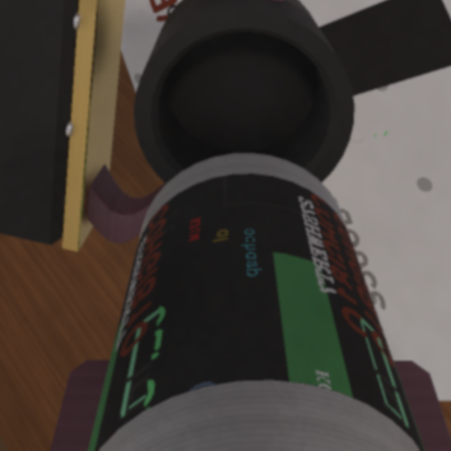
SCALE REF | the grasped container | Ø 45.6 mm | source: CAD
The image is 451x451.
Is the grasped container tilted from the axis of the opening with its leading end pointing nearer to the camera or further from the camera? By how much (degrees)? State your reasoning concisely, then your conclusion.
If it were straight, the grasped container would be seen about 40° from end-on
It's seen about 40° from end-on
Its back end leans 40 - 40 = 0°
So: 0°
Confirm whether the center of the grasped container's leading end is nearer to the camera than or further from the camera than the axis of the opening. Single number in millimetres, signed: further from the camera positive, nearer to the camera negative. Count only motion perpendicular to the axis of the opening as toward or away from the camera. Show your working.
Leading end at [243, 238], opening at [244, 117]
Gap along the axis ≈ 26.2 mm
Pushed straight in, it lands at [240, 170]
Its miss has a component of 52.7 px further from the camera
Scale that way ≈ 3.28 px/mm
Offset = 52.7 / 3.28 = 16.1 mm
So: 16.1
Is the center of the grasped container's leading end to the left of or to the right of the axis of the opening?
left
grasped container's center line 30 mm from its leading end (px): [250, 372]
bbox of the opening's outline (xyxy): [157, 33, 331, 193]
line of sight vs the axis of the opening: 28°
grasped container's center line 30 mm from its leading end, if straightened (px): [250, 372]
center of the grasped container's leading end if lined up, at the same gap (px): [248, 175]
